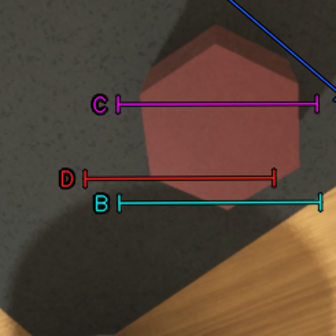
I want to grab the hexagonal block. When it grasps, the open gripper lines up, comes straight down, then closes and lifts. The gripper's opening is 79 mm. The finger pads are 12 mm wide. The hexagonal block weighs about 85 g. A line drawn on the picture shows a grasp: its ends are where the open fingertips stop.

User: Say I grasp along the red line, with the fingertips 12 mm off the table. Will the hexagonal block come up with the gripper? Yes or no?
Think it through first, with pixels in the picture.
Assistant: Open fingertips: [85, 178] and [274, 177]
Way in: clear.
The fingers overlap it by 23 mm from their tips.
They meet a corner or a slope.
That's too steep for friction to hold.
Answer: No
